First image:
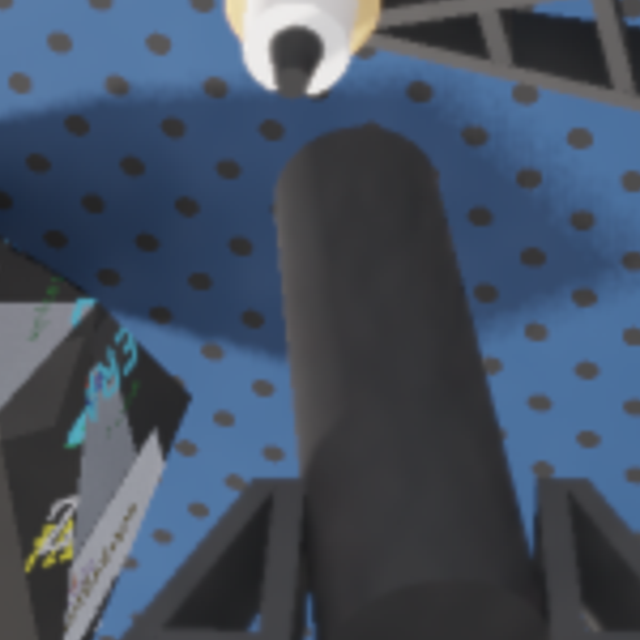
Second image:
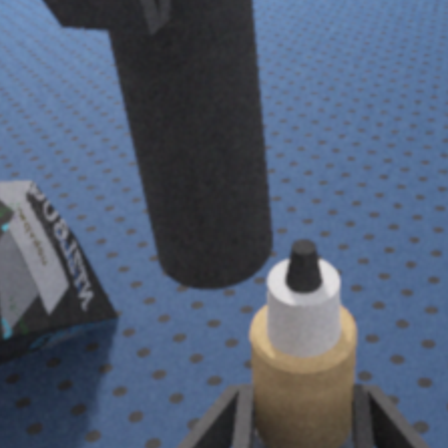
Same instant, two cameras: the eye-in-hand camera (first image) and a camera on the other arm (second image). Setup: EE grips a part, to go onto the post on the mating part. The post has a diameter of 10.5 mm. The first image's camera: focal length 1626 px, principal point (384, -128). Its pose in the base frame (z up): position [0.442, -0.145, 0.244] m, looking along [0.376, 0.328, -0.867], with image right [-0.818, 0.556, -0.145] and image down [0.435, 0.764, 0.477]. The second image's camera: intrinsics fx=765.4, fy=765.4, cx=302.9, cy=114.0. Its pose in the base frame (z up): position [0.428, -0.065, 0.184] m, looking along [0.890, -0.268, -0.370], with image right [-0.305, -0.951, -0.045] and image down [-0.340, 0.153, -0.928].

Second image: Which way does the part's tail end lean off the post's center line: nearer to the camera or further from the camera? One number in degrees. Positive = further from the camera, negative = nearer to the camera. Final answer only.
-7
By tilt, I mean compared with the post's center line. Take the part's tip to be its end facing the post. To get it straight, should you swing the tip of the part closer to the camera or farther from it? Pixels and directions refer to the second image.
closer
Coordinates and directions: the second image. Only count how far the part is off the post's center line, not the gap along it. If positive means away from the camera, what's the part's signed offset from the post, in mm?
-2 mm
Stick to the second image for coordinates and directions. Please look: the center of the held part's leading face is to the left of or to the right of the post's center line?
left
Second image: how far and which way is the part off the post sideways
11 mm left
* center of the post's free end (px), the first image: (291, 83)
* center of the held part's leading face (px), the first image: (356, 194)
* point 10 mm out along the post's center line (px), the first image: (283, 148)
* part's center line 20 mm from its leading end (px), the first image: (382, 346)
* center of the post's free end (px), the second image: (303, 246)
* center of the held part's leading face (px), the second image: (215, 246)
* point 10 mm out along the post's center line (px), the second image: (304, 183)
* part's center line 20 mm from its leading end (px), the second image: (196, 120)
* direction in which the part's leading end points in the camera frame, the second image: [0.04, 0.79, 0.61]
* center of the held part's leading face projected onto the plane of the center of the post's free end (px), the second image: (216, 260)
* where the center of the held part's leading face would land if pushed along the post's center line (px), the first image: (357, 179)
